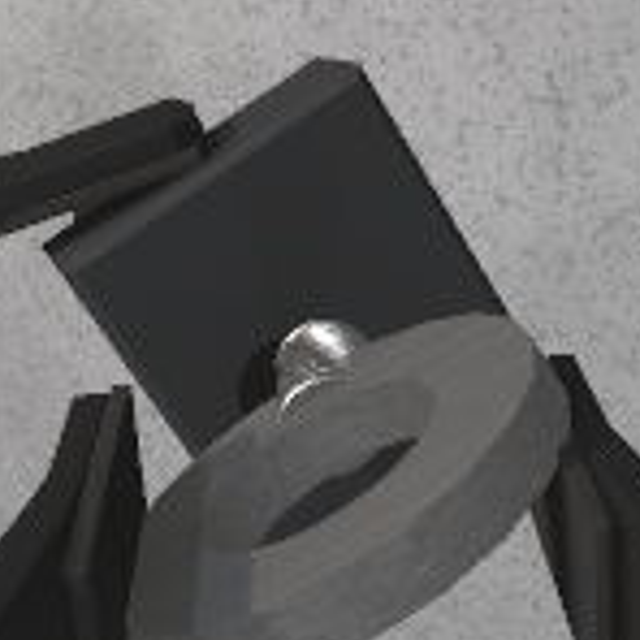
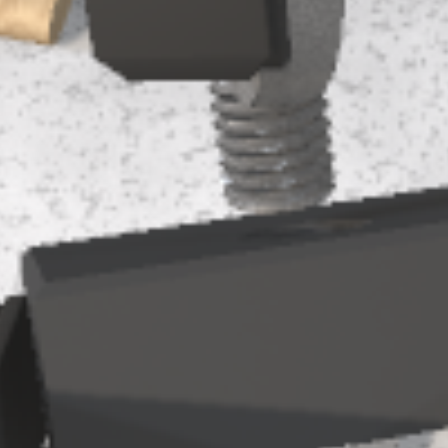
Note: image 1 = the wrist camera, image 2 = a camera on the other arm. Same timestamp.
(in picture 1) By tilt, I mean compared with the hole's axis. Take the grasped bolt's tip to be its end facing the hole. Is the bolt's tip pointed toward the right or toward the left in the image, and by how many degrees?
Toward the right, 14°
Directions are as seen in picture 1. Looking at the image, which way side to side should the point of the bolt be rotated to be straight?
Left
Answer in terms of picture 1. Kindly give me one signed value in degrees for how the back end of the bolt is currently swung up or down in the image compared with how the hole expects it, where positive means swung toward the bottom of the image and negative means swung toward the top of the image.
+7°
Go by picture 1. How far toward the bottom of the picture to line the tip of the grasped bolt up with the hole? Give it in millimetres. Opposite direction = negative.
2.9
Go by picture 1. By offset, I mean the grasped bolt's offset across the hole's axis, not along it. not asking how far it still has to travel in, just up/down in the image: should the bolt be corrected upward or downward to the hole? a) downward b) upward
a
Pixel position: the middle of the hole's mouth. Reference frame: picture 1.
(292,388)
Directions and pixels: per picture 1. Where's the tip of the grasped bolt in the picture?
(325,365)
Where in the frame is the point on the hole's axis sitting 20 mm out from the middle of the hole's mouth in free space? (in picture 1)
(351,440)
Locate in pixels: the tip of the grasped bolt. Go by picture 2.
(279,194)
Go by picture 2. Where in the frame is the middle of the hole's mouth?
(304,229)
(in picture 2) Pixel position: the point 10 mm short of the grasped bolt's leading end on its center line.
(267,81)
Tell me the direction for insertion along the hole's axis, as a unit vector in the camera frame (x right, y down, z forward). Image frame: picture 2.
[0.13, 0.99, 0.10]
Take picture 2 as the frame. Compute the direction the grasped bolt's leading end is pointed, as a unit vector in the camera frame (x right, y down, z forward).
[0.08, 0.92, 0.37]
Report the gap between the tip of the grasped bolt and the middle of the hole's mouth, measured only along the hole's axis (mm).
2.9
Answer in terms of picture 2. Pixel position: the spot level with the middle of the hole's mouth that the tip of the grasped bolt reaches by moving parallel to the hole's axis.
(283,228)
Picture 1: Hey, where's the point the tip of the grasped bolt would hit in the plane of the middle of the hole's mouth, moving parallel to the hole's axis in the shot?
(317,358)
